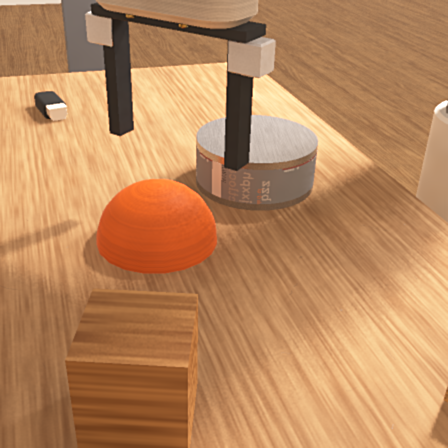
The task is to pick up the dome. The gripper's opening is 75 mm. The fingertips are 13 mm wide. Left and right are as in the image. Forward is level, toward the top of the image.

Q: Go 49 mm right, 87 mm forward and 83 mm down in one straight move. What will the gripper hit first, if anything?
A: The can
